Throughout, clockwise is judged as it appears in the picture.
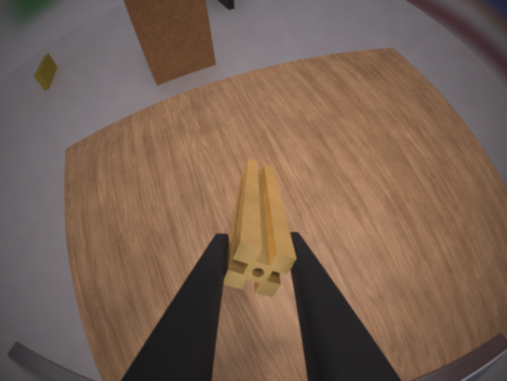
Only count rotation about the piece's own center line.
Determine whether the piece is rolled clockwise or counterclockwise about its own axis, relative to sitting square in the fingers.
clockwise
